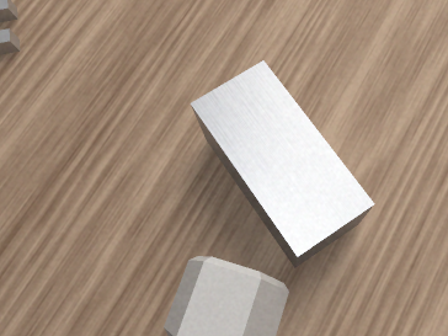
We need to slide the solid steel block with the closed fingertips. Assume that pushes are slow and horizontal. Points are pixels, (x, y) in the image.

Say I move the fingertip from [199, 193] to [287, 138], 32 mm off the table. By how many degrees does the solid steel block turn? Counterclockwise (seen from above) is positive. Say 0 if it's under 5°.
-18

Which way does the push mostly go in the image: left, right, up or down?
right
